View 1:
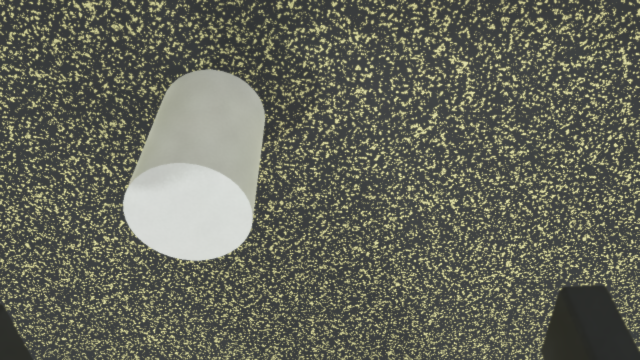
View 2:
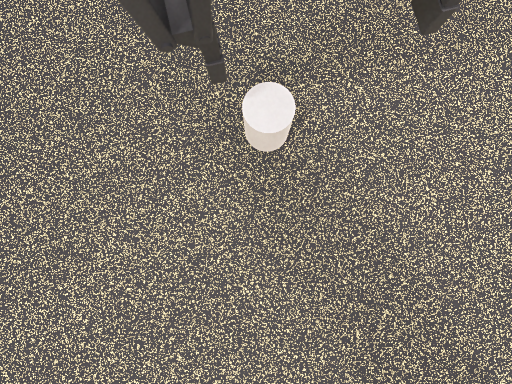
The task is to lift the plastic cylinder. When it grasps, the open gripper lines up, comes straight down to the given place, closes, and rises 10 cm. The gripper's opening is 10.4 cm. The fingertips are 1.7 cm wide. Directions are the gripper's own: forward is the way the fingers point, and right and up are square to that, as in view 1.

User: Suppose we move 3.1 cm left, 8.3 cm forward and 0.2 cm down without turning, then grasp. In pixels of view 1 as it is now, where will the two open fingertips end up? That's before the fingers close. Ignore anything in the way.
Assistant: (29, 126) and (363, 114)

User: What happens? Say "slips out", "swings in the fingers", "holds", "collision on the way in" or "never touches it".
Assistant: holds

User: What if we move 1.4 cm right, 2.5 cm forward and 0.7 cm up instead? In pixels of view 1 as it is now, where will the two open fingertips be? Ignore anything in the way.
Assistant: (115, 224) and (582, 209)
